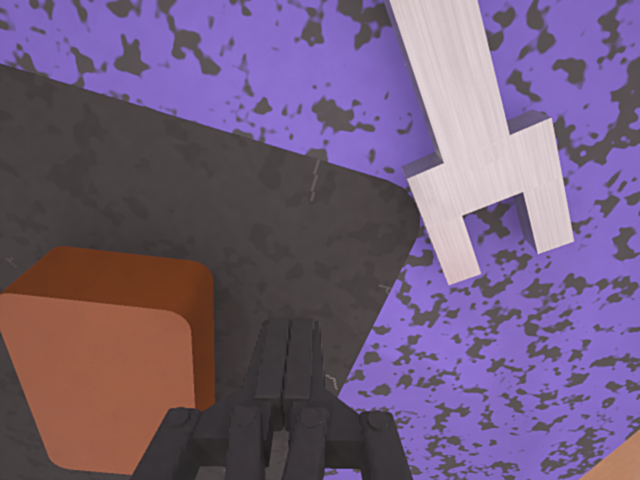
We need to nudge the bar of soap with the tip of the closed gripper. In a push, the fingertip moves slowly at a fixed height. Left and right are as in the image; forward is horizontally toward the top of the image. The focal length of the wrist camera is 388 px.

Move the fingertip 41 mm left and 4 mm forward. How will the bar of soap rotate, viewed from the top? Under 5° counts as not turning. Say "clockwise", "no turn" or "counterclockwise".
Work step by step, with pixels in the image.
The push goes from (291, 333) to (158, 322).
In the image, it goes mostly left.
The center of mass is at (127, 372). Projected to the push's height, it's at (125, 376).
The push's line passes above the center of mass.
Pushing left, above the center of mass, turns it counterclockwise.
Answer: counterclockwise
